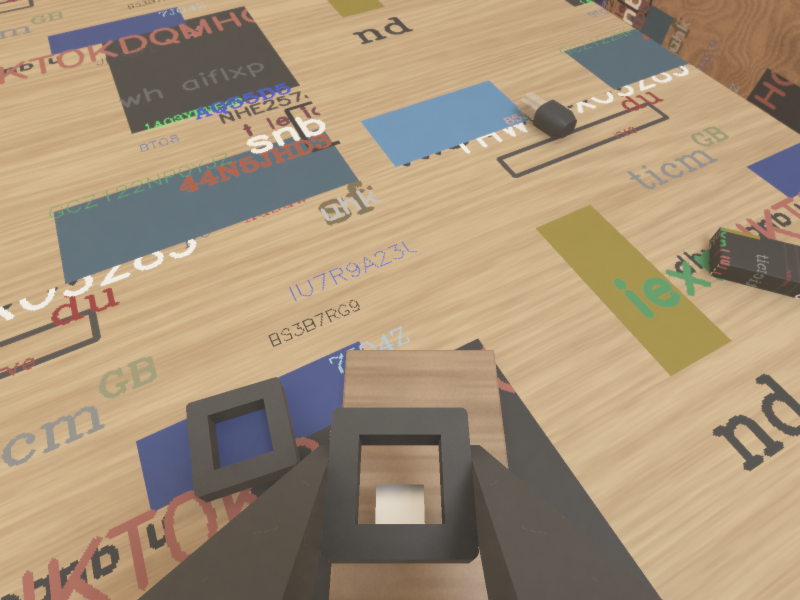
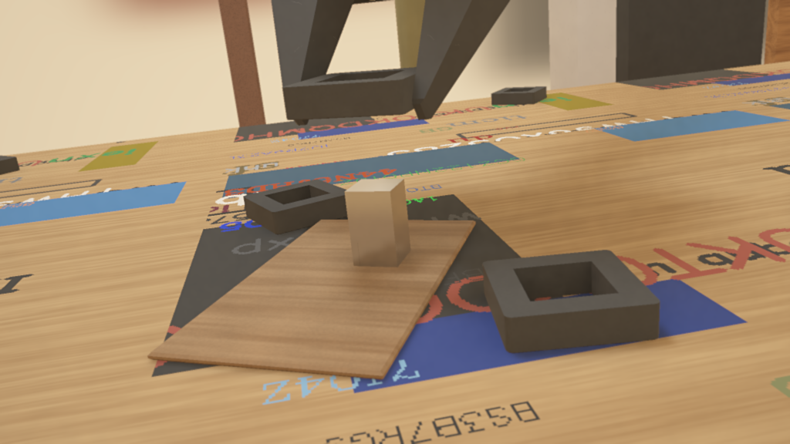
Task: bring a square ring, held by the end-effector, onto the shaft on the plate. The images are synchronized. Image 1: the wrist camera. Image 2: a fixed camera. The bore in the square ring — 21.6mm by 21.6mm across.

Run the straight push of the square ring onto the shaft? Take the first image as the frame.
Yes. It's lined up and straight, so guide it straight on.
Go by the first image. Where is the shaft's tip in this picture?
(400, 510)
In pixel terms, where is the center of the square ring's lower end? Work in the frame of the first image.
(400, 485)
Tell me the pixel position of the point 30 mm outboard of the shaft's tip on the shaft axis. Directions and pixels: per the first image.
(400, 487)
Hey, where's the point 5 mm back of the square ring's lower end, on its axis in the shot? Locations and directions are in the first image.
(400, 481)
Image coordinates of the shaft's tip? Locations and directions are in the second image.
(375, 184)
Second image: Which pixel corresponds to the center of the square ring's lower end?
(364, 107)
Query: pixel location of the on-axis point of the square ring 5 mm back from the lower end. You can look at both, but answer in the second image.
(363, 91)
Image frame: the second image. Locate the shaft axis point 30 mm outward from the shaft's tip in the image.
(364, 90)
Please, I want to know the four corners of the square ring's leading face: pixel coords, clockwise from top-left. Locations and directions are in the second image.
(284, 120), (333, 101), (437, 95), (404, 115)
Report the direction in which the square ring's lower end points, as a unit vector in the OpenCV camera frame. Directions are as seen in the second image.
[0.09, 0.95, 0.30]
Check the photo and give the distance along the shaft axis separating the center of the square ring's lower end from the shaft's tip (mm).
25.1
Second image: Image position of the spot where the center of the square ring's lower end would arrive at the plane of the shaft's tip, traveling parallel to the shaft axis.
(373, 186)
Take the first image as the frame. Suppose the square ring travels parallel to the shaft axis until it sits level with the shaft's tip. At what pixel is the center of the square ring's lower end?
(400, 504)
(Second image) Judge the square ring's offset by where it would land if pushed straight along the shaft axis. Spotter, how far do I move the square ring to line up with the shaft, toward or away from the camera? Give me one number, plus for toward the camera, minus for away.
-1.5 mm
